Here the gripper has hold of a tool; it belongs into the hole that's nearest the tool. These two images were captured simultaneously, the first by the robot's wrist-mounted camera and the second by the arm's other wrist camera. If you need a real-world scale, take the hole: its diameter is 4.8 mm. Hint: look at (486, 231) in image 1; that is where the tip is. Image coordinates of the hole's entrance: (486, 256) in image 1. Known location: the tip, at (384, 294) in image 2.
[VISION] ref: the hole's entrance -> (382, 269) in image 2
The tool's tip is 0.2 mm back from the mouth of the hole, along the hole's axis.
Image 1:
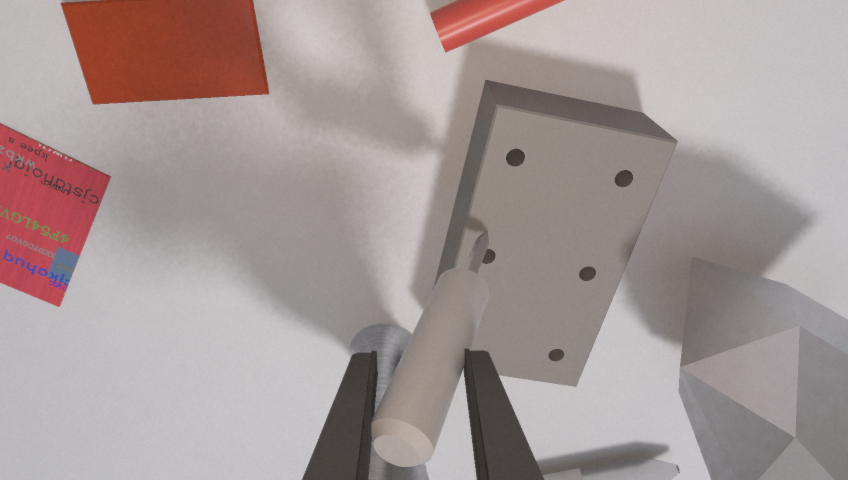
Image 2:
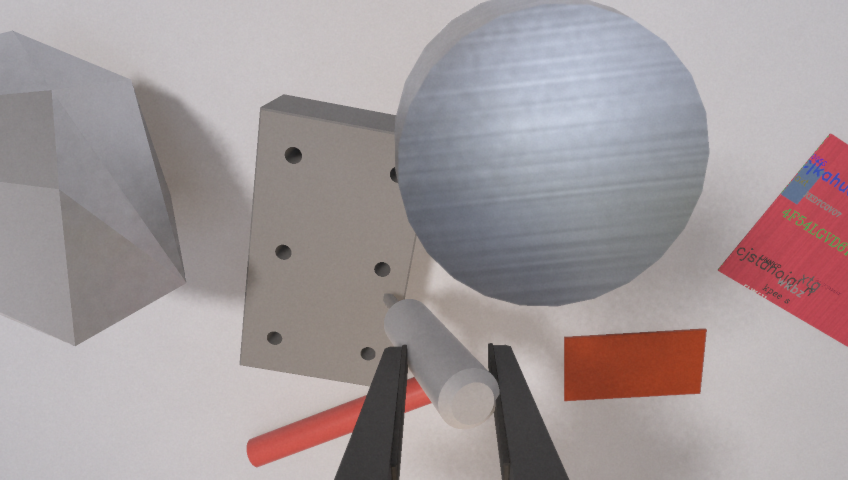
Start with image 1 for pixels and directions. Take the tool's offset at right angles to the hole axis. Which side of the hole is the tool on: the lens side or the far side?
the lens side

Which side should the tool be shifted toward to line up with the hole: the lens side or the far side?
the far side

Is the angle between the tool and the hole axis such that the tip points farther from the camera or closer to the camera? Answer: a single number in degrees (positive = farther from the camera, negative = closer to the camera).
-3

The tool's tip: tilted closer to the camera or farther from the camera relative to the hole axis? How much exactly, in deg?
closer, 3°

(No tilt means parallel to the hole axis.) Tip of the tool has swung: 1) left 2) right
2

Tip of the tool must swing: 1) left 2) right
1

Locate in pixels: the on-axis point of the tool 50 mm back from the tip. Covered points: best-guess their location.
(431, 364)

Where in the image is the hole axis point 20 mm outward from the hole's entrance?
(495, 296)

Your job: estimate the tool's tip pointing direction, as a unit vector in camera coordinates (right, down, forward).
[0.30, -0.56, 0.77]

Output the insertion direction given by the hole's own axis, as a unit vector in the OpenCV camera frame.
[-0.02, -0.46, 0.89]

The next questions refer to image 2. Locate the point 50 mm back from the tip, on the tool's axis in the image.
(437, 359)

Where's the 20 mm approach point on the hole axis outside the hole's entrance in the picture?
(375, 300)

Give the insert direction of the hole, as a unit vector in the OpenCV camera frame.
[0.02, -0.36, 0.93]

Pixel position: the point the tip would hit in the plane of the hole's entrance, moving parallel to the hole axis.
(384, 293)

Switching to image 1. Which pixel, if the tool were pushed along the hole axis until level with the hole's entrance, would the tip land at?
(486, 230)
